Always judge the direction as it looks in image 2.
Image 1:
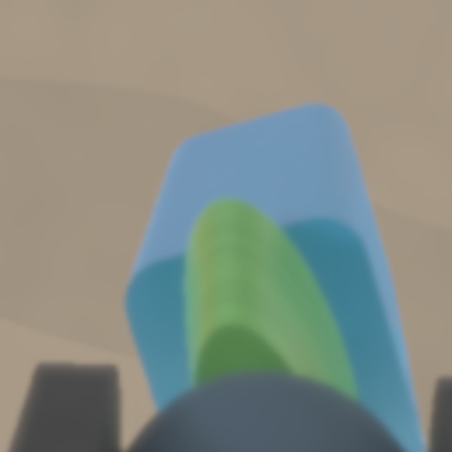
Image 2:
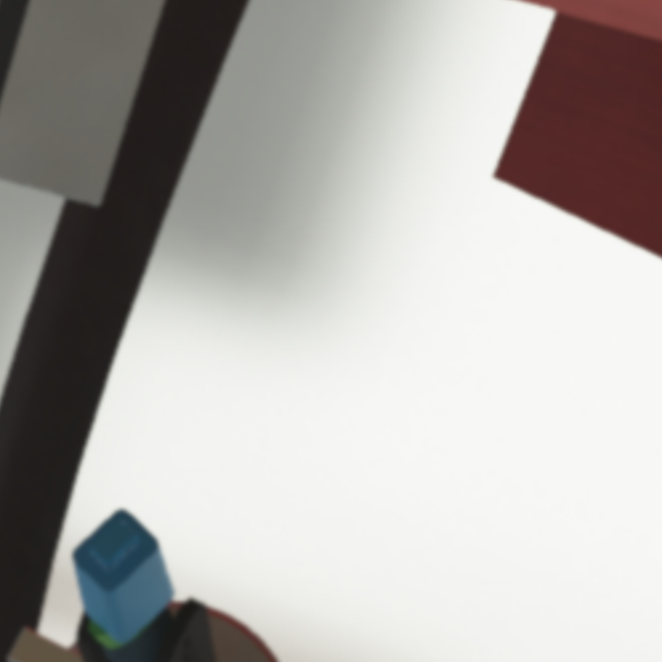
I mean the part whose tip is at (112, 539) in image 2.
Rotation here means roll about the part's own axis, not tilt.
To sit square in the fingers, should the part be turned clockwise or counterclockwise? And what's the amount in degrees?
Counterclockwise, 18 degrees
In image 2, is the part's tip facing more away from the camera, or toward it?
Toward
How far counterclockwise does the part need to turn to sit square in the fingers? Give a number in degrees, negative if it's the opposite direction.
18
